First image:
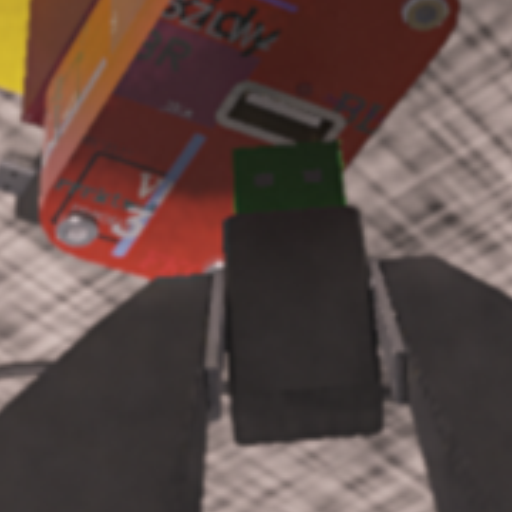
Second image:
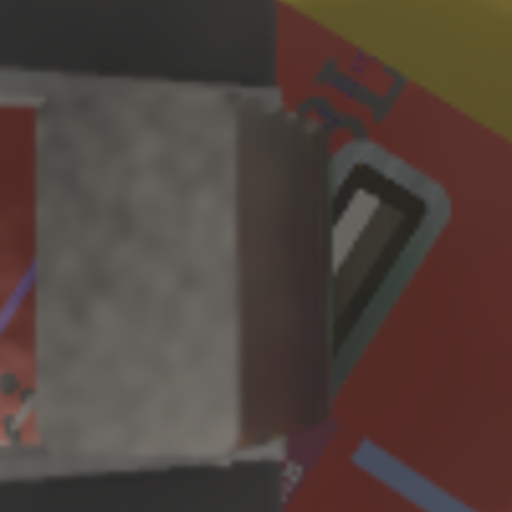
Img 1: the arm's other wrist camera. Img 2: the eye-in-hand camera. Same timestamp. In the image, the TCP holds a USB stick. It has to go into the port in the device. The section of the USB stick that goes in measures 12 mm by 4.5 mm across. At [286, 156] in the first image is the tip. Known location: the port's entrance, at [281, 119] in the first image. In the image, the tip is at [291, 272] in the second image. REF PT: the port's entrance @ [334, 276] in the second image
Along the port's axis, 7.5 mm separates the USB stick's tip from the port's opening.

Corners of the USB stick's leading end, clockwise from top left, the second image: [248, 158], [332, 157], [334, 387], [249, 387]
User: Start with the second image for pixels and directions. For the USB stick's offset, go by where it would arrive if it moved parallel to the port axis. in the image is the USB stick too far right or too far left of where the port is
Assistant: too far left
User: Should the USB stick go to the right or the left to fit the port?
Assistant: It should go to the right.
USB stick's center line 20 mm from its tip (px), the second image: [212, 272]
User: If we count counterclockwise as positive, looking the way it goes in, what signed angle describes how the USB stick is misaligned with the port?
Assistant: 33°
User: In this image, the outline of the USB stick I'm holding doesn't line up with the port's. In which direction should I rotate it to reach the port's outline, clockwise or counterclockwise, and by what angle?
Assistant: Clockwise, 33°.
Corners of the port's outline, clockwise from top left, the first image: [245, 88], [336, 121], [315, 149], [224, 116]
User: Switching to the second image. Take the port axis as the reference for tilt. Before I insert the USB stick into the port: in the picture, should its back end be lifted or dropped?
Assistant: Lifted
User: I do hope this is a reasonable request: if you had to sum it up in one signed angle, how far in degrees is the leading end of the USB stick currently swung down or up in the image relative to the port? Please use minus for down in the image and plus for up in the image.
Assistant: +2°
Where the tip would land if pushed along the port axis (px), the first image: [279, 112]
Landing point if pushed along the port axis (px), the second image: [313, 278]
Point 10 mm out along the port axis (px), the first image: [289, 179]
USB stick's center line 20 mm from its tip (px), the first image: [297, 293]
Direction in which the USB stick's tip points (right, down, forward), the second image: [0.24, 0.04, 0.97]
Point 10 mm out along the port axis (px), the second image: [305, 268]
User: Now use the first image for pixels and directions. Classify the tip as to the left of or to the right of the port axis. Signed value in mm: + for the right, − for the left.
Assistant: 0
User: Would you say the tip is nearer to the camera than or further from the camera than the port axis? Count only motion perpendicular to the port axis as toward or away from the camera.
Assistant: Nearer
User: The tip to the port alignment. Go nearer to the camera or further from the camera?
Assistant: Further
